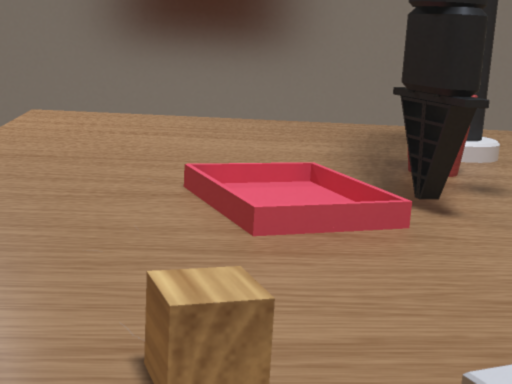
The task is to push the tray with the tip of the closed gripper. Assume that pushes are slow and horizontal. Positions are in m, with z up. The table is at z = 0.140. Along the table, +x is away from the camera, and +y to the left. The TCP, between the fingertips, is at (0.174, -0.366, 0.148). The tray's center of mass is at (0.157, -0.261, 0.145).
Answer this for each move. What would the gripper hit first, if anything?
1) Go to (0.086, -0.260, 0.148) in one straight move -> The tray
